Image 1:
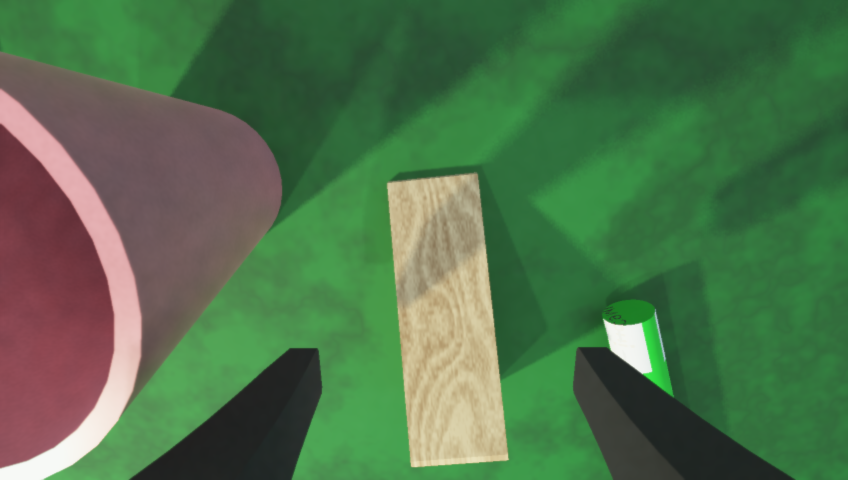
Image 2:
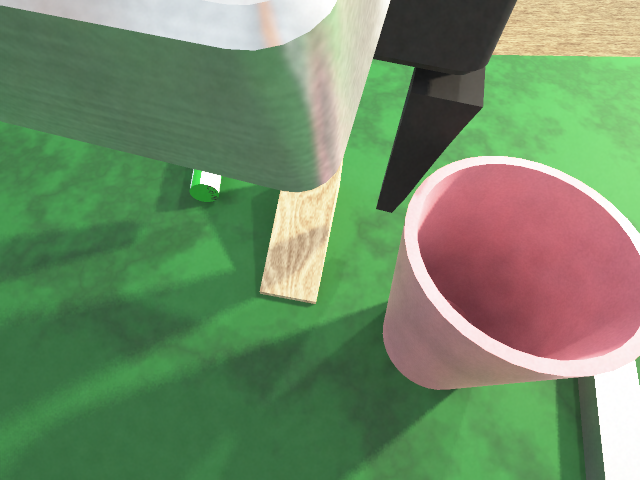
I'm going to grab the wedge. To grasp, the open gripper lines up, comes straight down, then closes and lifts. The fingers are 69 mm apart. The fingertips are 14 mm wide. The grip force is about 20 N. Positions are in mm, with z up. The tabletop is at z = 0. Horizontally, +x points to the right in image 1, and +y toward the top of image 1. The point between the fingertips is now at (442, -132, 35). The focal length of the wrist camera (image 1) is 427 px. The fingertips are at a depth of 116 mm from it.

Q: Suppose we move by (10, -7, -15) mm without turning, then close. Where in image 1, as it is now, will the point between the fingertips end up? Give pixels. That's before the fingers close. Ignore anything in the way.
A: (477, 361)

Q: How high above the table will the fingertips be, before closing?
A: 20 mm

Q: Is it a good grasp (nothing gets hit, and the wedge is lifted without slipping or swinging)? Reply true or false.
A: true
